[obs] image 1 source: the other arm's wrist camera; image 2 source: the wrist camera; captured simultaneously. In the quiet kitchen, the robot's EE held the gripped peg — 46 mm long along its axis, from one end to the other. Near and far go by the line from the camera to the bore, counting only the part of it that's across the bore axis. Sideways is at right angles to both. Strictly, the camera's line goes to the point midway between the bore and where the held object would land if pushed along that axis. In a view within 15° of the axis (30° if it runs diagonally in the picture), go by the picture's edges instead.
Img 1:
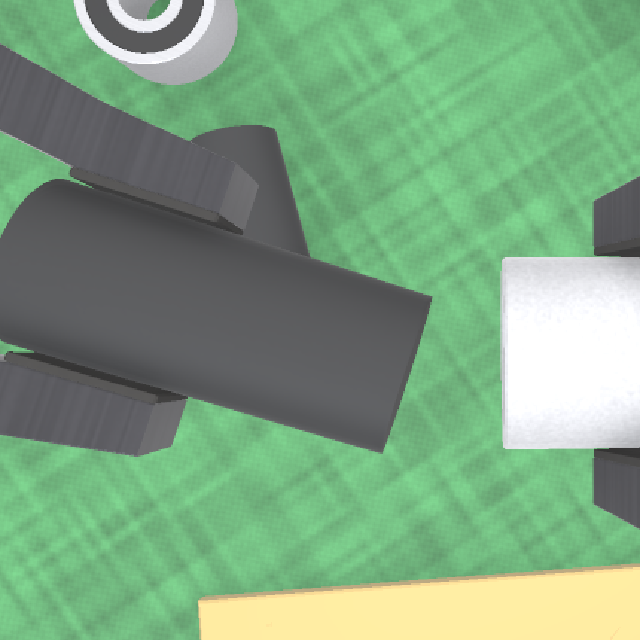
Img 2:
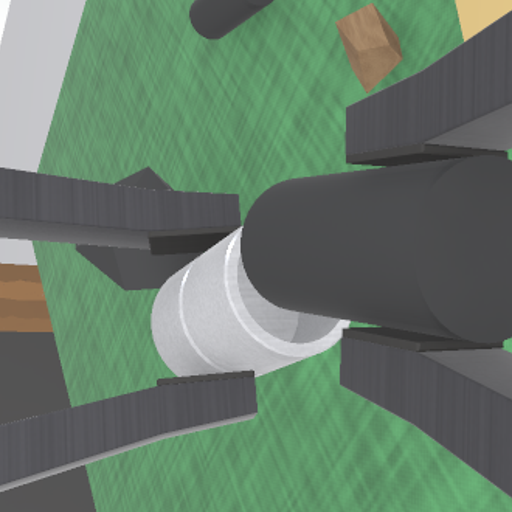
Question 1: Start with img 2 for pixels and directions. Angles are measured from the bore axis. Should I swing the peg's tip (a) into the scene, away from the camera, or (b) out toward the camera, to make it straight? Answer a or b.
b
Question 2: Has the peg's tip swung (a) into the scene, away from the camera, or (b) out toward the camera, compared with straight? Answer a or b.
a
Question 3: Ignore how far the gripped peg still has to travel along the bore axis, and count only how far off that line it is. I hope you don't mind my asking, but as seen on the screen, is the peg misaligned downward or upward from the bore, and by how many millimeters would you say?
Upward, 4.7 mm
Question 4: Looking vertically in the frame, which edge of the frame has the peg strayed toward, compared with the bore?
The top edge
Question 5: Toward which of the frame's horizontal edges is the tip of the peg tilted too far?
Toward the top edge
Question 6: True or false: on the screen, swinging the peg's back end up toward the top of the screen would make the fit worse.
False
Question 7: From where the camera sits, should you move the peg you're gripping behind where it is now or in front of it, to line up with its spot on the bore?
Behind
